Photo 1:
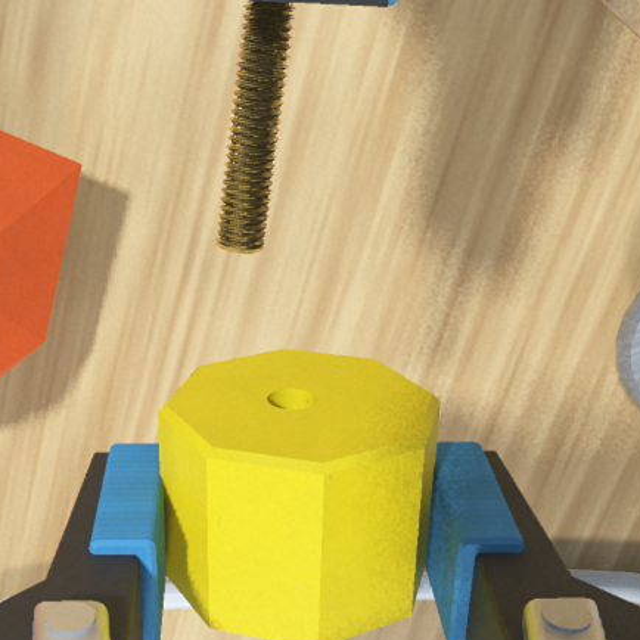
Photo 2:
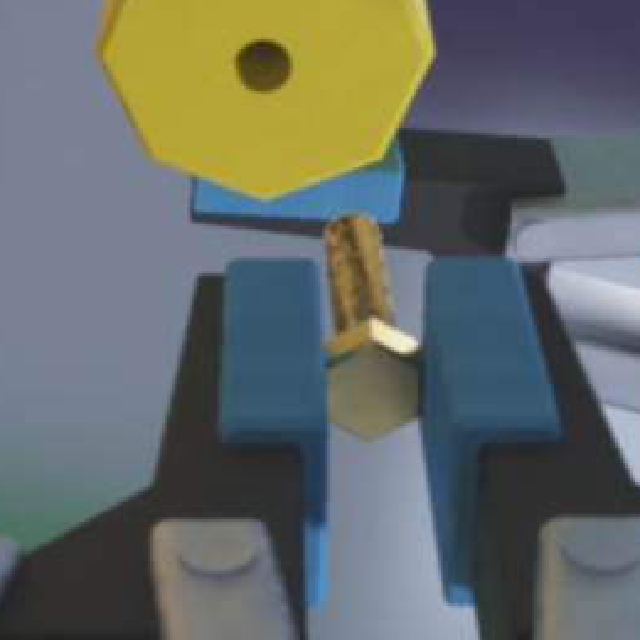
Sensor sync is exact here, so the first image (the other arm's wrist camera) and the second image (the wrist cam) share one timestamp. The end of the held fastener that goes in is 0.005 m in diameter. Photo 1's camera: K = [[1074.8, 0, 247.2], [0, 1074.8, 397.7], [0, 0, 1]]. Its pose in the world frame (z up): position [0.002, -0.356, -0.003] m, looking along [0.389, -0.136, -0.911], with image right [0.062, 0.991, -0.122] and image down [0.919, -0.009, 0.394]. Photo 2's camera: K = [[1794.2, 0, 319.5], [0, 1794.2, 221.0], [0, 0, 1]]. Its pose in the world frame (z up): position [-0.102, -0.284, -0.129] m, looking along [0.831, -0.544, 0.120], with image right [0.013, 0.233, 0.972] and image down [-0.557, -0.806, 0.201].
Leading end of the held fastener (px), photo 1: (239, 247)
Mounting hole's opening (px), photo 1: (291, 398)
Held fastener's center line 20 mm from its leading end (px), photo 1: (265, 39)
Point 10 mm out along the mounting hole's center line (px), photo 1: (293, 317)
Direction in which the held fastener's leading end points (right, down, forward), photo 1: [-0.12, 0.90, 0.41]
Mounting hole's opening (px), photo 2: (263, 66)
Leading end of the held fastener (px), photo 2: (352, 235)
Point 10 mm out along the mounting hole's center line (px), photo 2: (263, 113)
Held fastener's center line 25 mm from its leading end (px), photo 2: (369, 367)
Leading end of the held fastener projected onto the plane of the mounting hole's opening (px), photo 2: (343, 128)
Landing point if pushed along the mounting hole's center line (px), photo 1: (239, 432)

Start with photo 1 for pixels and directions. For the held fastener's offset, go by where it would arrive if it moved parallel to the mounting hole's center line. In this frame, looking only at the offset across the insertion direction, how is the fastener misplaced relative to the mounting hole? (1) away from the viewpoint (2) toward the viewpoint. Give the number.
2

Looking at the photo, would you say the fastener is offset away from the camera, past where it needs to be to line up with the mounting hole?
No

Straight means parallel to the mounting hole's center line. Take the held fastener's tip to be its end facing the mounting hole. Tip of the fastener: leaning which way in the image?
Left

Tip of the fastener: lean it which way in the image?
Right

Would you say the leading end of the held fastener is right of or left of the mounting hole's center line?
Left

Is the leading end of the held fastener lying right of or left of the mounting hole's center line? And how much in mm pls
Left, 5.8 mm
